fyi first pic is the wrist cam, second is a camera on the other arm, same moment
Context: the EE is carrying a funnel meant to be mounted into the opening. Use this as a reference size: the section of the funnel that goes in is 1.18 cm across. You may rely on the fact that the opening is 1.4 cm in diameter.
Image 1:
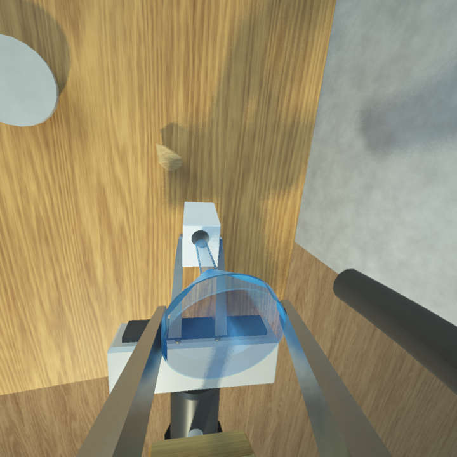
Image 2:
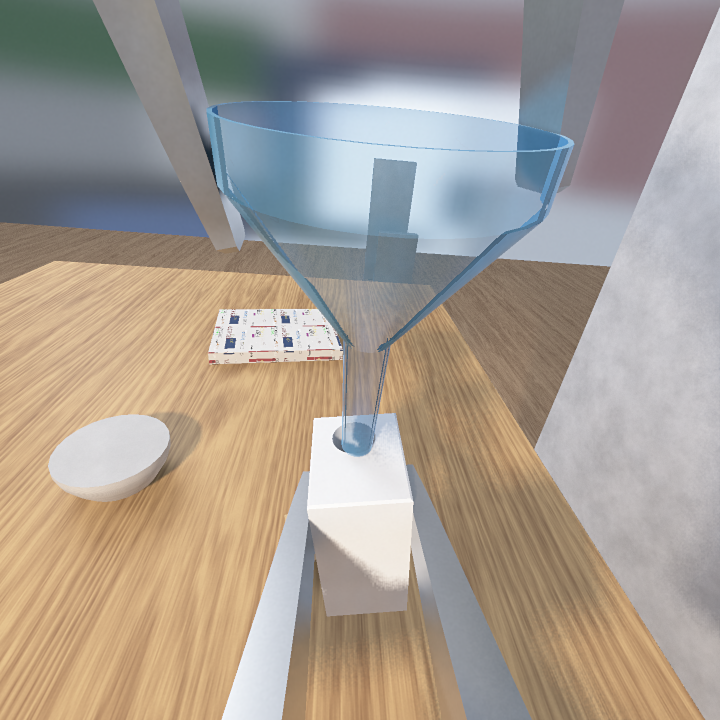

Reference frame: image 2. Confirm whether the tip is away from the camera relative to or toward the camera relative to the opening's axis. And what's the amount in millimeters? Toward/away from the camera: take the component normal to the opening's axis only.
4.5 mm toward
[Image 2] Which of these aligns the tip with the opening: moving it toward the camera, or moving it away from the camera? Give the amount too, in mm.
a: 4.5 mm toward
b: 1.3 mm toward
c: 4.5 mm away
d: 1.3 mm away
c
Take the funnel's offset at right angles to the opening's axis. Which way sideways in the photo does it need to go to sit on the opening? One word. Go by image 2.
left
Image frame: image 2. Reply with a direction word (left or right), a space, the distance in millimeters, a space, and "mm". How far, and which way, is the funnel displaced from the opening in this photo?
right 0.8 mm
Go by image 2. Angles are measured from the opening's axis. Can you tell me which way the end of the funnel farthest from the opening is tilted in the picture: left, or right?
Right
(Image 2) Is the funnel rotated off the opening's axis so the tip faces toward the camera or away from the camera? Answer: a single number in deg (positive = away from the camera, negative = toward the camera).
5
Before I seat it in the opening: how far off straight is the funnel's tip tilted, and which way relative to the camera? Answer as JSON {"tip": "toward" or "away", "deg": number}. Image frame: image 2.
{"tip": "away", "deg": 5}
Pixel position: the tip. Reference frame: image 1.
(201, 244)
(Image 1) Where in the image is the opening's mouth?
(200, 238)
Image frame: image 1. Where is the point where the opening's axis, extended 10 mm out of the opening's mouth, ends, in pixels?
(200, 244)
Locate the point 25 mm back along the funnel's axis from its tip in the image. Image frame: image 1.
(206, 263)
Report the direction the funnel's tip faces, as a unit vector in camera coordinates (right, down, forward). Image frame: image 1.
[-0.24, -0.45, 0.86]
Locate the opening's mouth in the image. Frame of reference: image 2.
(353, 437)
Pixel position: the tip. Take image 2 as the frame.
(356, 444)
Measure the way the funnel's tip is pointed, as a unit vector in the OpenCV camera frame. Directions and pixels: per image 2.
[-0.07, 0.79, 0.61]
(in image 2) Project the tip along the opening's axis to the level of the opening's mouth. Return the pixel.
(357, 447)
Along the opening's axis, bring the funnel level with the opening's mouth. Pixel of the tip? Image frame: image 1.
(201, 243)
